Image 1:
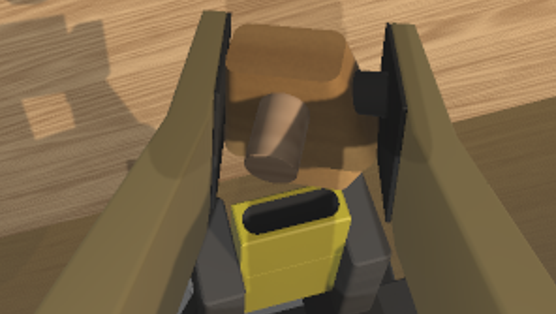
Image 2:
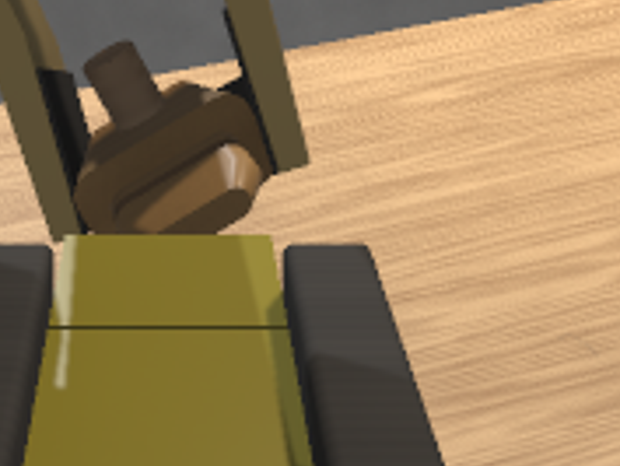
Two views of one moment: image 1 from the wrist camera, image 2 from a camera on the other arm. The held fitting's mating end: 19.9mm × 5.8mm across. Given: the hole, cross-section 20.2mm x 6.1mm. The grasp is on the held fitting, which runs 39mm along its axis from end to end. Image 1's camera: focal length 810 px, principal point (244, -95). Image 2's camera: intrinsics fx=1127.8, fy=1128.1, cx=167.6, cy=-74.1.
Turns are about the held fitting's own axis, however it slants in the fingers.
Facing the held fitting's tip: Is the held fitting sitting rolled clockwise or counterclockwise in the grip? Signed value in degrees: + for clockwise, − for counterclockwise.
-10
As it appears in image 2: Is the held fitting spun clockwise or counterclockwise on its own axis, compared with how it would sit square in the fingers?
Counterclockwise
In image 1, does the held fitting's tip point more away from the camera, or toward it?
Away
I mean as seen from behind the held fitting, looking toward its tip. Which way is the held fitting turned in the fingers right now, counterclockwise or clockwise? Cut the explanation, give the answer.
Clockwise
